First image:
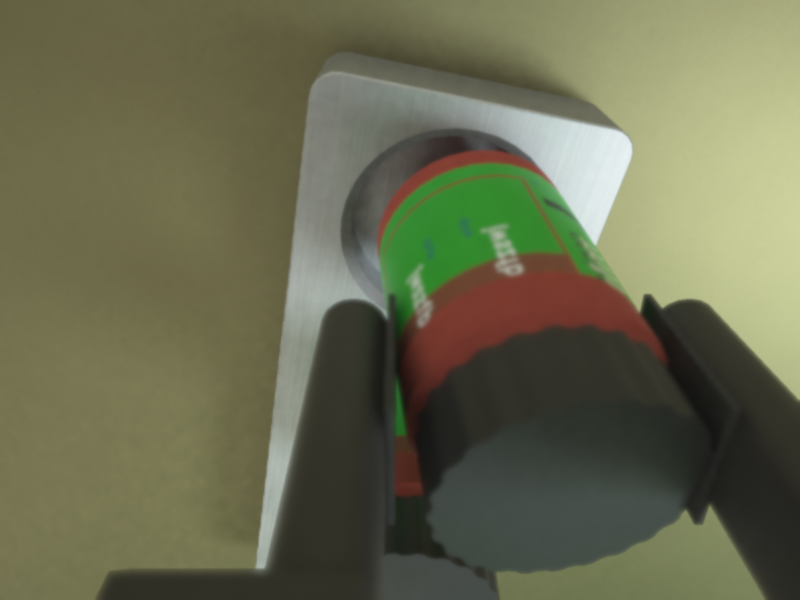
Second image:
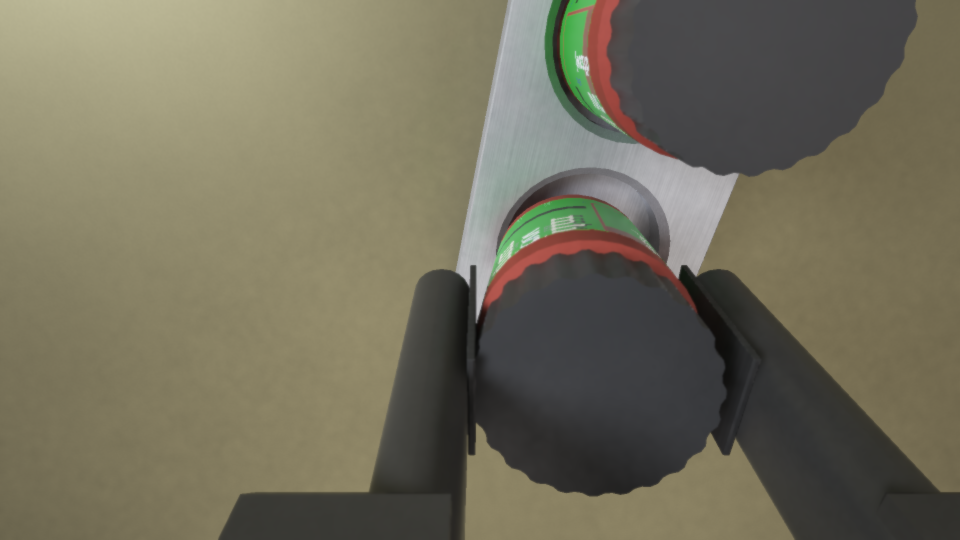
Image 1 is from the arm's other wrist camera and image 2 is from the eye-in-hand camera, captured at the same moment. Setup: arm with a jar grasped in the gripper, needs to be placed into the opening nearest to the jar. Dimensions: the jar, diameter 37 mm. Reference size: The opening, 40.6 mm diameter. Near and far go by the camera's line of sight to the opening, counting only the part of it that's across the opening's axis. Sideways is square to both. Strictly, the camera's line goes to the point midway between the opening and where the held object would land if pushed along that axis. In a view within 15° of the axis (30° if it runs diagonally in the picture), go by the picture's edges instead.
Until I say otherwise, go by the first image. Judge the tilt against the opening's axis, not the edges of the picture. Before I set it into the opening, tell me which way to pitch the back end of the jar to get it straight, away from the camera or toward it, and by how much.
Toward the camera by 8.2°
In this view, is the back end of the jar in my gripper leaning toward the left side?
No
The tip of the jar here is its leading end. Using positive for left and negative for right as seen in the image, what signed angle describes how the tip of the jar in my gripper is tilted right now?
4.8°
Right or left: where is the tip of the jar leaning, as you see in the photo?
left
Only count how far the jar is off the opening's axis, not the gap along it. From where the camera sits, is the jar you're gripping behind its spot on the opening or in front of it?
In front
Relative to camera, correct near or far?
Far
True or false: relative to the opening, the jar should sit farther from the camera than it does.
True
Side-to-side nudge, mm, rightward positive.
-4.0 mm
